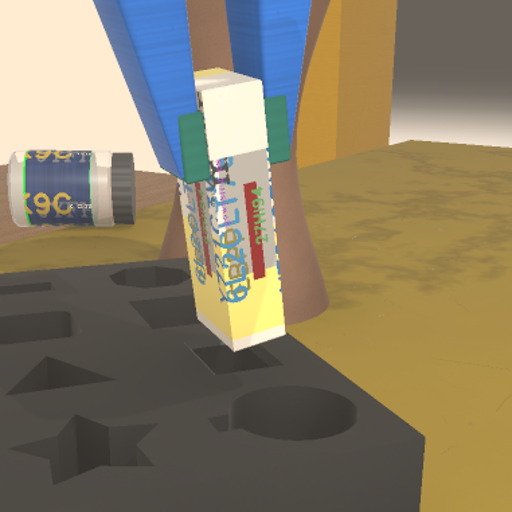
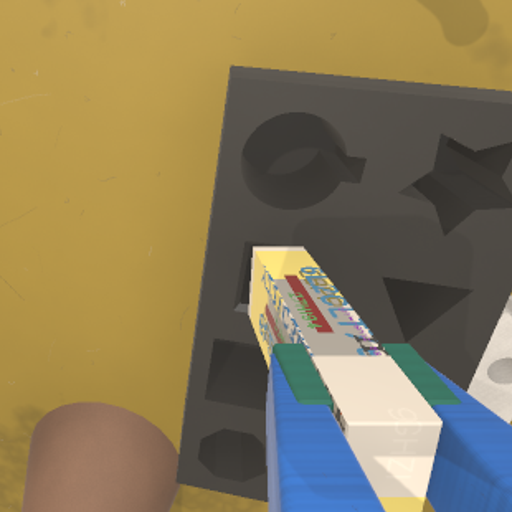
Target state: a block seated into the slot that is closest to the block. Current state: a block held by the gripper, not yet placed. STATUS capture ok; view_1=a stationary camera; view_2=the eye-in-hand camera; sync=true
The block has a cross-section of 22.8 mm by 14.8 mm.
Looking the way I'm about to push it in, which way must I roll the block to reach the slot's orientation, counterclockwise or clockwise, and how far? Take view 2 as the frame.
Clockwise, 5°.
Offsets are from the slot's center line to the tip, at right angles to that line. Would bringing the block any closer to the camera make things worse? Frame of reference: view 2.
Yes
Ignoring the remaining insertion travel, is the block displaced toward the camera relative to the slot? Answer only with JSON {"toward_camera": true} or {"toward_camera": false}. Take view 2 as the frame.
{"toward_camera": true}
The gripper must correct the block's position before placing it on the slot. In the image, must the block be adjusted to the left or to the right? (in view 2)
To the left
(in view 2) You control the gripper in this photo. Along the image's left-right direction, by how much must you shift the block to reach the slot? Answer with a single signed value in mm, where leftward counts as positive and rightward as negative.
+1.8 mm
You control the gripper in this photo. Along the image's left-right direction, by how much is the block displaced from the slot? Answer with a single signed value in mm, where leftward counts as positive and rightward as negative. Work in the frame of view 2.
-1.8 mm
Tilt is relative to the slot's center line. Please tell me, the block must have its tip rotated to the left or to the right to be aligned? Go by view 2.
To the right.
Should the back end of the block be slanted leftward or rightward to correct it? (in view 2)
It should be slanted leftward.
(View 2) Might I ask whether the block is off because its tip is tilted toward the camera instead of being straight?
No
